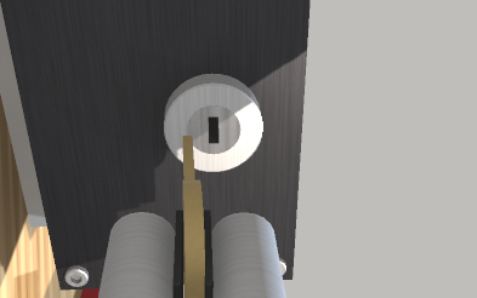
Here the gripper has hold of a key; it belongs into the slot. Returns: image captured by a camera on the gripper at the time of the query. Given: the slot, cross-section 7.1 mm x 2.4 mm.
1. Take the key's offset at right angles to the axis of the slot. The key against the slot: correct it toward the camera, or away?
toward the camera
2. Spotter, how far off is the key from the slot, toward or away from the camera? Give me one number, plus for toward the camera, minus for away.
-2.2 mm
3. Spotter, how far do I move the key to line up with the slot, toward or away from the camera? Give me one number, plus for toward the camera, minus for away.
+2.2 mm
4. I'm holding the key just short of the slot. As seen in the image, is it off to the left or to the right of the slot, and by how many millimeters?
To the left, 6.4 mm
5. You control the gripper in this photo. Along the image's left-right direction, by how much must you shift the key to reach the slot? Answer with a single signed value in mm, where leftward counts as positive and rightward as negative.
-6.4 mm
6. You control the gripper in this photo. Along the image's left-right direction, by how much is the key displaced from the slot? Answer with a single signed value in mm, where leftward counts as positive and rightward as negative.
+6.4 mm
